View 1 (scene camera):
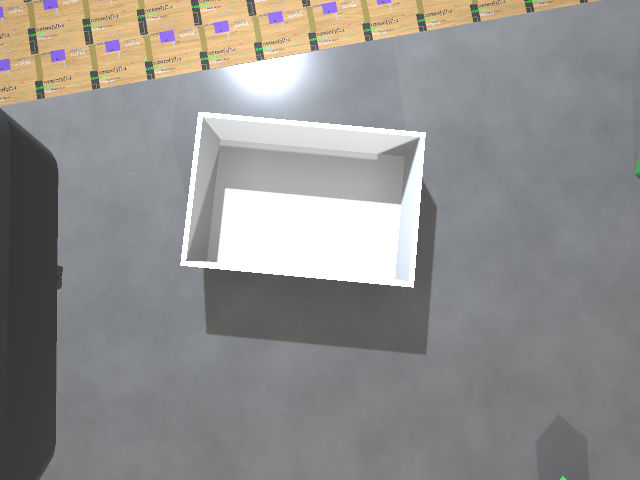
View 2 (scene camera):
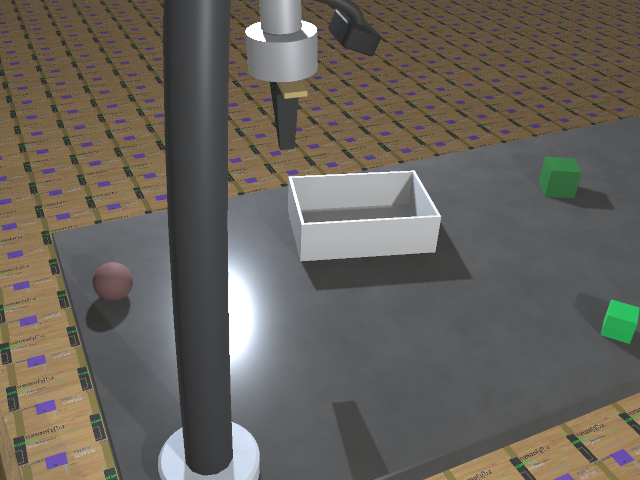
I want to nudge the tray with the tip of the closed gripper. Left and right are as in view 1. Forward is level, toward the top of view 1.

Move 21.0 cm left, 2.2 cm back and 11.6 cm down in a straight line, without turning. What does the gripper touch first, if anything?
Nothing
